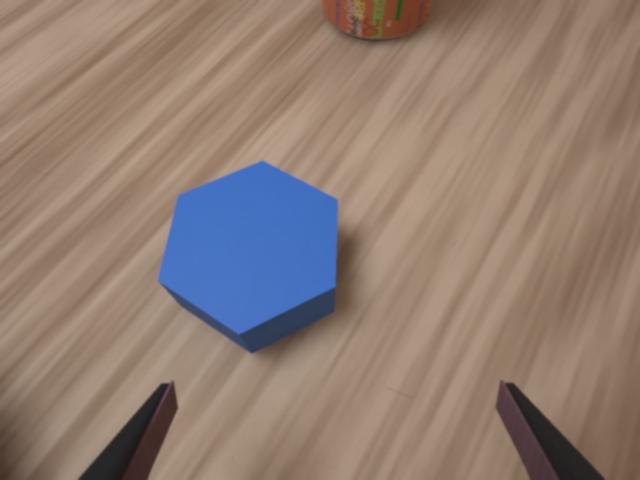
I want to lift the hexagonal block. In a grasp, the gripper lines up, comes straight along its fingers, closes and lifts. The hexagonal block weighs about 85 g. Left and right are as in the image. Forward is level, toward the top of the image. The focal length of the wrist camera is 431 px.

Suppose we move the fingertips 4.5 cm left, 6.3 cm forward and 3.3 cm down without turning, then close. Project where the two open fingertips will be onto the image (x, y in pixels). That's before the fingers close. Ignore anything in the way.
(115, 240) and (324, 239)

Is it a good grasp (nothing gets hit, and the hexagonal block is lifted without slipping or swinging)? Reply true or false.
false

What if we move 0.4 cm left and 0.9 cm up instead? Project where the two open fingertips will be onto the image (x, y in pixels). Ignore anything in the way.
(149, 388) and (495, 387)
